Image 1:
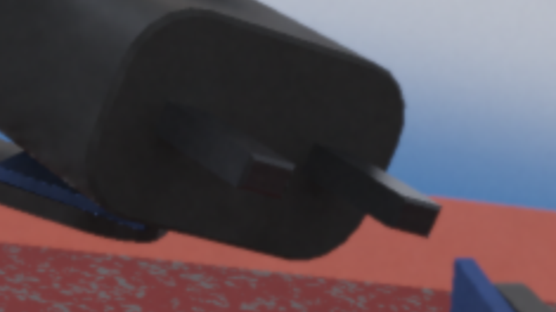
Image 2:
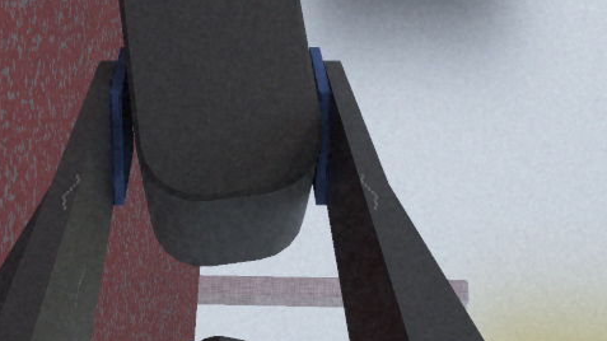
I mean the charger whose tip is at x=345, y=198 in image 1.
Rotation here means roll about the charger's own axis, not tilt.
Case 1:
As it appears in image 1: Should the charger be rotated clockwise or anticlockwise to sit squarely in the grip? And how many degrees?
Anticlockwise, 8°

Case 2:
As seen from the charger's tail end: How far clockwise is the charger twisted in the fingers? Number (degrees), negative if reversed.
-8

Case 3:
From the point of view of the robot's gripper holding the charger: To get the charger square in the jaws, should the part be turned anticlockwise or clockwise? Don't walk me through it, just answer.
Clockwise
